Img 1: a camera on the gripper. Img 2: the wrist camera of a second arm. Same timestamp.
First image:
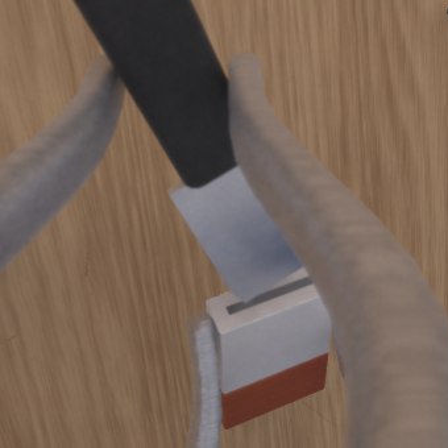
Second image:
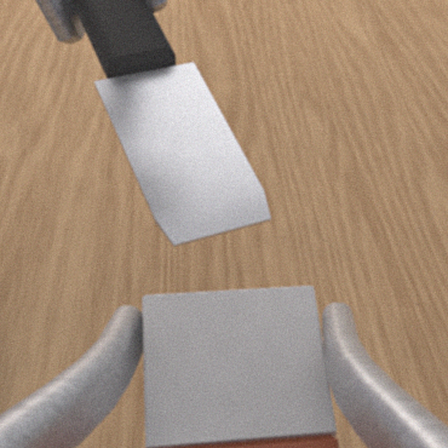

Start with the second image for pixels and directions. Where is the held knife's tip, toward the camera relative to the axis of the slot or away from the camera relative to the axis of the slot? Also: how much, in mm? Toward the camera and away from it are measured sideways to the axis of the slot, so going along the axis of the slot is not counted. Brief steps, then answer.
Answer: The second image: leading end at (223, 232), slot at (229, 304)
The first image: leading end at (281, 278), slot at (271, 294)
Let g be the gap along the axis, d the offset away from the second image's camera, and s the offset to the right in the second image
s ≈ 0.2 mm
In the second image it looks 16.0 mm out along the axis: 0.85 g - 0.53 d = 16.0
In the first image it looks 4.2 mm out along the axis: 0.56 g + 0.76 d + 0.33 s = 4.2
Solving: g = 15.2 mm, d = -5.8 mm
Final answer: toward, 5.8 mm

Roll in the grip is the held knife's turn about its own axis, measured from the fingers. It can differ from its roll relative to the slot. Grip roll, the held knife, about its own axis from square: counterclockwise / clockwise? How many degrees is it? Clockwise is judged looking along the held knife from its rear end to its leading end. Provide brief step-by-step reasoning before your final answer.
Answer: Across its leading end, its midline runs from (174, 245) to (270, 219)
Square in the fingers, that would run from (180, 258) to (267, 206)
So it's rolled about 26° counterclockwise
Final answer: counterclockwise, 26 degrees

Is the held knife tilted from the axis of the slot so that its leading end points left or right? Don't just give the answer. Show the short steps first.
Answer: Leading end at (223, 232)
50 mm back along its center line: (151, 86)
If it were straight, that would be at (209, 77)
The difference has a component of 58.6 px left
At about 3.93 px/mm, that's 58.6 / 3.93 = 14.9 mm
Its rear end leans asin(14.9 / 50) = 17° that way, so its leading end points right
Final answer: right

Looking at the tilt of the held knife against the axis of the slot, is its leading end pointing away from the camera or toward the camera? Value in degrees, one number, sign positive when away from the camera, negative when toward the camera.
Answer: 0

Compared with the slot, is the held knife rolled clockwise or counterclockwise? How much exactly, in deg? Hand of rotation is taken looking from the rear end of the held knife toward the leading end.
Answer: counterclockwise, 3 degrees
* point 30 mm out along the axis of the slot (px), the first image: (273, 228)
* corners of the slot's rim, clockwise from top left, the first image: (225, 306), (312, 274), (316, 282), (229, 315)
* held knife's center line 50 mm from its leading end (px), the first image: (225, 174)
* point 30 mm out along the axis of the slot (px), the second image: (219, 198)
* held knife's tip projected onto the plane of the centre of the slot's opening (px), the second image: (228, 289)
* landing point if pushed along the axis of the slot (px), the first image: (279, 310)
